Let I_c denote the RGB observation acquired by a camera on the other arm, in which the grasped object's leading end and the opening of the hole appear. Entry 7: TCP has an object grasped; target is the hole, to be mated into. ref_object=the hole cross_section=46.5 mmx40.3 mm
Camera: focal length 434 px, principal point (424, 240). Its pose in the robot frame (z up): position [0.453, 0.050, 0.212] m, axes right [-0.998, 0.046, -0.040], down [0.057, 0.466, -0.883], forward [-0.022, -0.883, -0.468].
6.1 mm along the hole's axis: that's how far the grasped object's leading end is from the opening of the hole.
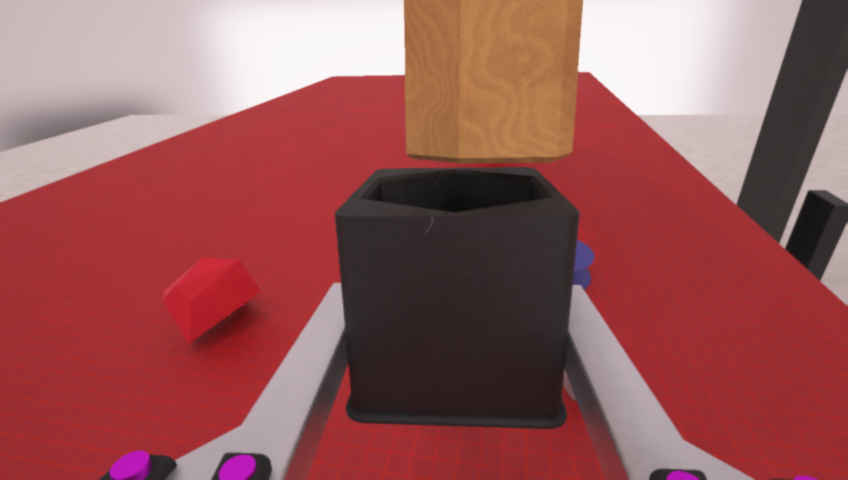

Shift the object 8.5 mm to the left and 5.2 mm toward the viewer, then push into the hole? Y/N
No. Swing the object's tail end 5° toward the viewer, pivoting on its tip. Roll it 22° anticlockwise, as seen from its tail end. Then make that move, and slide it straight in.

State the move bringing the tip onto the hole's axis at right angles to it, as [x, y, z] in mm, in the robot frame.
[9.2, 3.8, 0.8]

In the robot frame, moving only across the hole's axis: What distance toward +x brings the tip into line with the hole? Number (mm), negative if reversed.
9.2

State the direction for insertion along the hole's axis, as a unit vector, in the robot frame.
[0.03, 0.16, -0.99]
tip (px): (490, 157)
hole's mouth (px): (454, 186)
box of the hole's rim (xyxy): [366, 170, 545, 209]
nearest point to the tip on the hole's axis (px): (454, 161)
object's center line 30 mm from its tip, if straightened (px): (493, 24)
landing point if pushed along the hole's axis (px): (489, 181)
